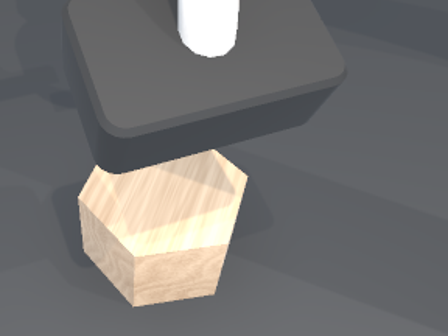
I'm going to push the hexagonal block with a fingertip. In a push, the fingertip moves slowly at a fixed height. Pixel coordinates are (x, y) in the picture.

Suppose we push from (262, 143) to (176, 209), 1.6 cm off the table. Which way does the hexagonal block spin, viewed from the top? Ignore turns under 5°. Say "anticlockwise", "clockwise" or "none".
none
